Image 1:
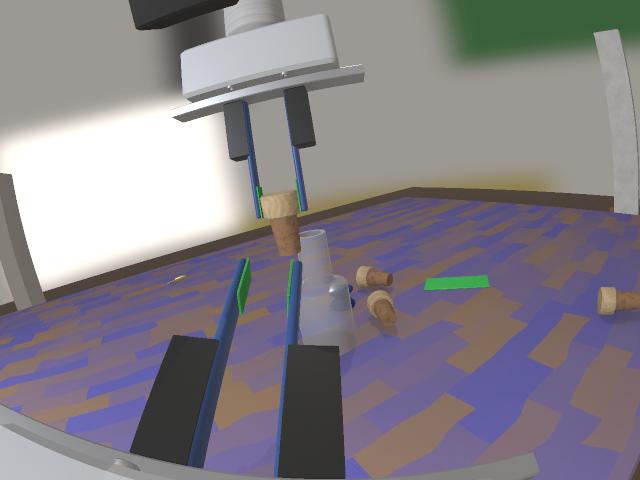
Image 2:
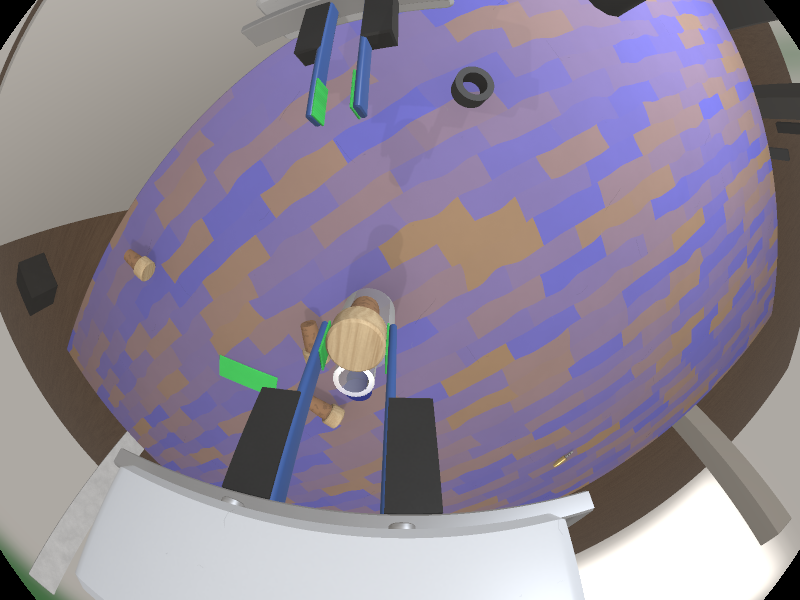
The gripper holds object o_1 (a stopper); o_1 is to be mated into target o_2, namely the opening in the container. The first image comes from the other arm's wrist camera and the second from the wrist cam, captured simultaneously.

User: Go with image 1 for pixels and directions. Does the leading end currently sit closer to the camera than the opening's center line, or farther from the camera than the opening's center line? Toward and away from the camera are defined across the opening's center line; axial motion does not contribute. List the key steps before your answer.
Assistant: Image 1: leading end at [290, 252], opening at [309, 233]
Image 2: leading end at [365, 309], opening at [353, 380]
Let g be the gap along the axis, d the offset away from image 1's camera, and s the offset to the right in image 1
s ≈ -15.2 mm
In image 1 it looks -9.2 mm out along the axis: 0.98 g + 0.22 d + 0.01 s = -9.2
In image 2 it looks -35.2 mm out along the axis: 0.61 g + 0.73 d + 0.31 s = -35.2
Solving: g = 0.2 mm, d = -41.9 mm
Answer: closer
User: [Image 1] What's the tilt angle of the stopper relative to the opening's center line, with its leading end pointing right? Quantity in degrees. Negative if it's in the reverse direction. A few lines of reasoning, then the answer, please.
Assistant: Leading end at [290, 252]
30 mm back along its center line: [280, 205]
If it were straight, that would be at [280, 205]
The difference has a component of 0.0 px right
At about 1.65 px/mm, that's 0.0 / 1.65 = 0.0 mm
Its rear end leans asin(0.0 / 30) = 0° that way
Answer: 0
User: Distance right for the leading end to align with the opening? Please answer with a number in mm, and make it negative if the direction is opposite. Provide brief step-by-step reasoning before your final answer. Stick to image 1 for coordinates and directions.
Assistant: Leading end at [290, 252], opening at [309, 233]
Gap along the axis ≈ 0.2 mm
Pushed straight in, it lands at [290, 252]
Its miss has a component of 22.3 px left
Scale that way ≈ 1.46 px/mm
Offset = 22.3 / 1.46 = 15.3 mm
Answer: +15.3
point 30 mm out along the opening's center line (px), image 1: [302, 194]
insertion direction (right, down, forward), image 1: [0.18, 0.96, 0.23]
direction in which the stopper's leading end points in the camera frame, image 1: [0.18, 0.96, 0.23]
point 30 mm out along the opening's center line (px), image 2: [345, 417]
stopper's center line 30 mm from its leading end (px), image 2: [357, 338]
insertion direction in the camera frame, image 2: [0.00, -0.36, 0.93]
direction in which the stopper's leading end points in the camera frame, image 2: [0.00, -0.36, 0.93]
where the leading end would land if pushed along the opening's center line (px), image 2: [365, 308]
